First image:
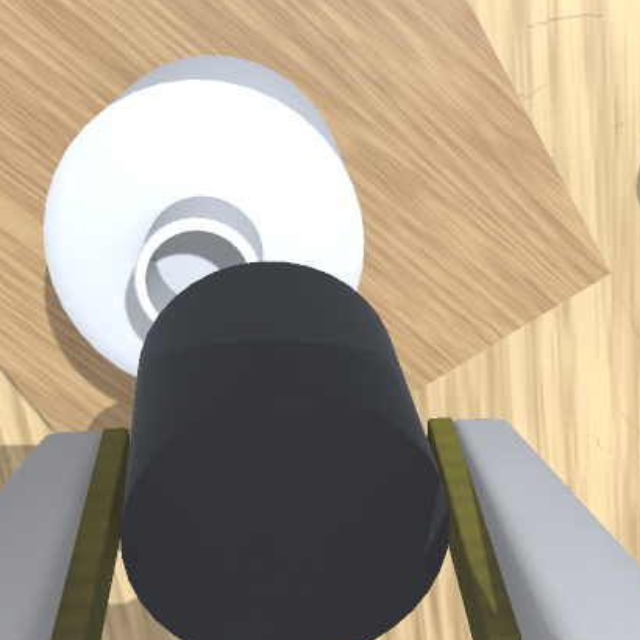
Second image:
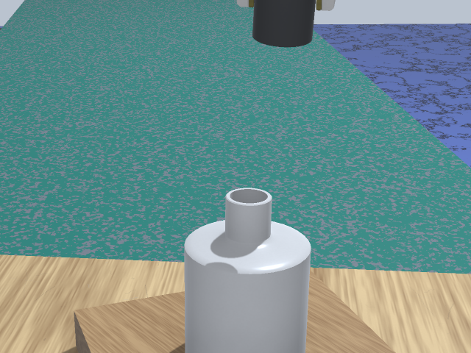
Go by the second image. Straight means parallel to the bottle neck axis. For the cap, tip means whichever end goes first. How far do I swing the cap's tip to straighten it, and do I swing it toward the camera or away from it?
7.1°, toward the camera

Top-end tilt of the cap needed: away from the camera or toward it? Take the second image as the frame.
The top end needs tilting 7.1° away from the camera.

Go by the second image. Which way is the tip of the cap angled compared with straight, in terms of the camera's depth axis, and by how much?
Away from the camera, 7.1°

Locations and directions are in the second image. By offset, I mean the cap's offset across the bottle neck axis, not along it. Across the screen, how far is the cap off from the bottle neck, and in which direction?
12.6 mm to the right

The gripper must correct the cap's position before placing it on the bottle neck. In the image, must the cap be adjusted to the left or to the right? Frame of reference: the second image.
To the left

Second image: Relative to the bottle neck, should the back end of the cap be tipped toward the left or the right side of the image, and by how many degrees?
Toward the left side, 1.9 degrees

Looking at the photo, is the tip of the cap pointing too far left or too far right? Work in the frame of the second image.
It's pointing too far left.

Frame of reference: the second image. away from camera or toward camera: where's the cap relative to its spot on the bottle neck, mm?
away from camera, 7.3 mm

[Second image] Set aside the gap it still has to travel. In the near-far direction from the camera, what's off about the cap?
It's too far from the camera.

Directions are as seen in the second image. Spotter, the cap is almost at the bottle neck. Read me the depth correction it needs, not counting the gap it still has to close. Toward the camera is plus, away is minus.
+7.3 mm
